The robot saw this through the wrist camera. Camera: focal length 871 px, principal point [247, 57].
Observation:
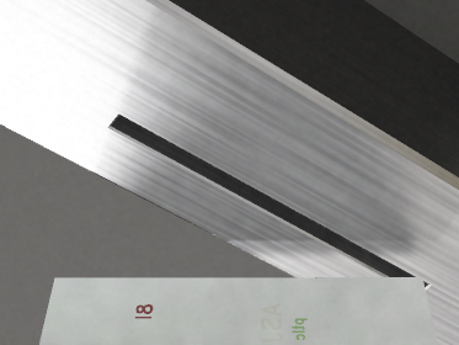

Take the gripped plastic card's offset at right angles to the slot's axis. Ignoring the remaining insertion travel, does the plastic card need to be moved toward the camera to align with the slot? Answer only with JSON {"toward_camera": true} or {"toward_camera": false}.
{"toward_camera": true}
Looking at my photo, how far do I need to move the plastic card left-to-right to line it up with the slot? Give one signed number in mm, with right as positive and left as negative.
+6 mm
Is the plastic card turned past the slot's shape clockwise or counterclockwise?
counterclockwise
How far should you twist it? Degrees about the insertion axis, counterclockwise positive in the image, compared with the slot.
-36
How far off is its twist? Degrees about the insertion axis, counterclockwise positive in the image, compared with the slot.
+36
